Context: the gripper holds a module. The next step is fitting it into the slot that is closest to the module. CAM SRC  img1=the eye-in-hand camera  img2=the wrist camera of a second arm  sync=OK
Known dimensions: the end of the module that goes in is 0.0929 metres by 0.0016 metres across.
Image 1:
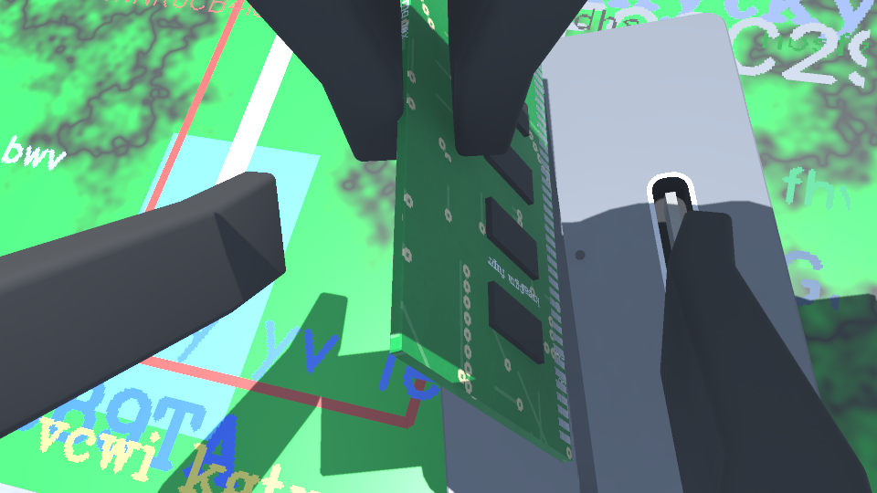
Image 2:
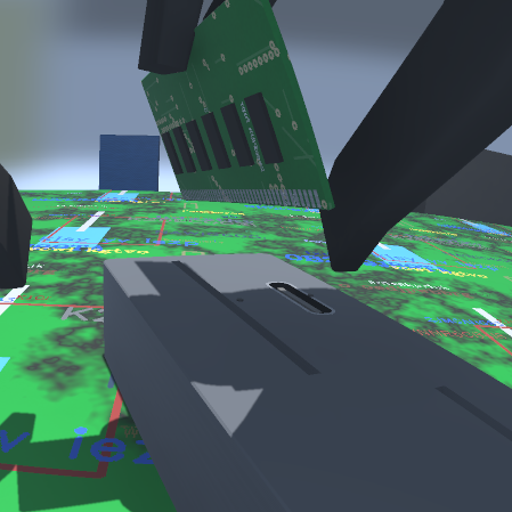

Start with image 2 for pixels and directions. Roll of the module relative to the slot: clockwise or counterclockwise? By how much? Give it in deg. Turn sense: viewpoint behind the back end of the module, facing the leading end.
Clockwise, 1°
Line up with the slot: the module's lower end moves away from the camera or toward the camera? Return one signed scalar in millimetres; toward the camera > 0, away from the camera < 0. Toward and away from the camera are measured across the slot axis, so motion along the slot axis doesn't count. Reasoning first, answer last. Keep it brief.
Image 2: leading end at [236, 202], slot at [226, 301]
Image 1: leading end at [548, 201], slot at [558, 258]
Let g be the gap along the axis, d the offset away from image 2's camera, and s the offset to the right in image 2
s ≈ 0.8 mm
In image 2 it looks 26.9 mm out along the axis: 0.95 g + 0.32 d = 26.9
In image 1 it looks 10.0 mm out along the axis: 0.4 g + 0.81 d - 0.42 s = 10.0
Solving: g = 28.8 mm, d = -1.5 mm
So: -1.5
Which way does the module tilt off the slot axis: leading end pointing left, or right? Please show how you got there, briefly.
Leading end at [236, 202]
30 mm back along its center line: [200, 96]
If it were straight, that would be at [242, 91]
The difference has a component of 42.2 px left
At about 3.84 px/mm, that's 42.2 / 3.84 = 11.0 mm
Its back end leans asin(11.0 / 30) = 22° that way, so its leading end points right
So: Right
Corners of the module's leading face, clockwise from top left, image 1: [531, 22], [538, 19], [571, 445], [561, 447]
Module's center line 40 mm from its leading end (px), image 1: [425, 65]
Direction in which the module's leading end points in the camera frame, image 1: [0.53, 0.45, 0.72]
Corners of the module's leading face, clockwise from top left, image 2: [185, 200], [189, 199], [328, 207], [321, 209]
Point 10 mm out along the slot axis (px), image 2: [228, 267]
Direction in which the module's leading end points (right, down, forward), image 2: [0.33, 0.88, 0.34]
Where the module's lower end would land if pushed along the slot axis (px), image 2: [228, 303]
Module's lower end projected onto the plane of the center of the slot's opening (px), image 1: [559, 265]
